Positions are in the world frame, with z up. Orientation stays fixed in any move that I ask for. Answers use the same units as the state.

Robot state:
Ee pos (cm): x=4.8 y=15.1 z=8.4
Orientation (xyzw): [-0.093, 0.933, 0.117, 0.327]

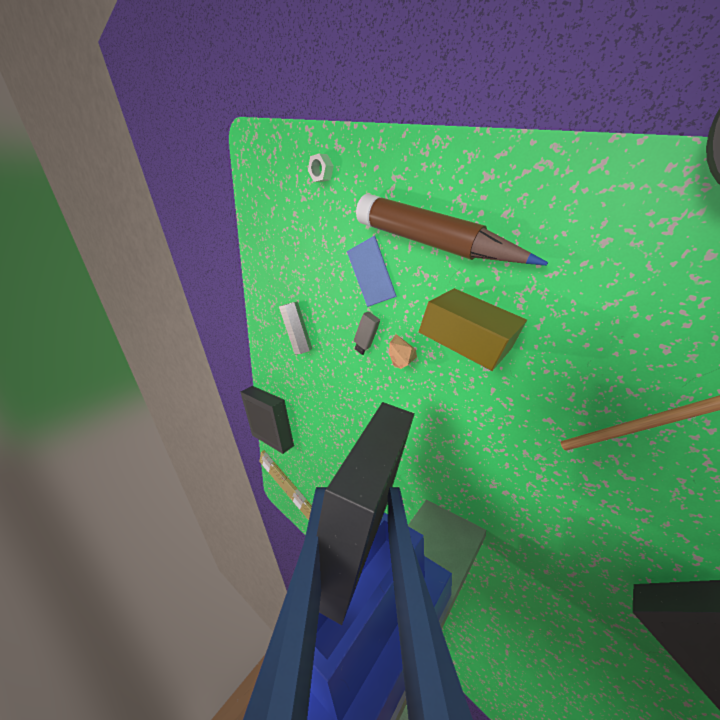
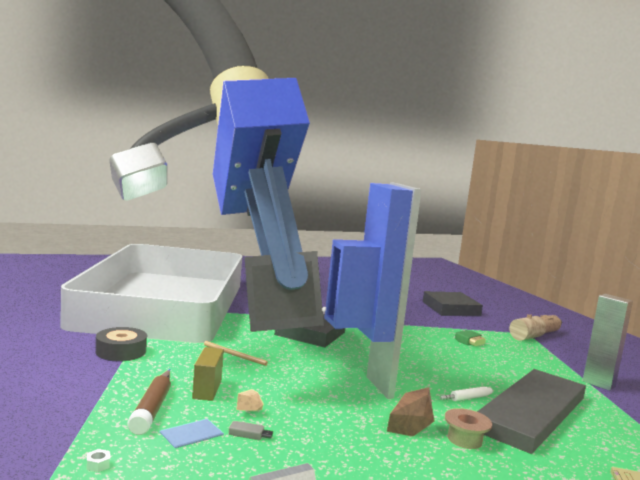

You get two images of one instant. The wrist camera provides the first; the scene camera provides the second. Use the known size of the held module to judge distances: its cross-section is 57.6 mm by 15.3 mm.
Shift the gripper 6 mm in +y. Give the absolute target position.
x=4.8 y=15.7 z=8.4
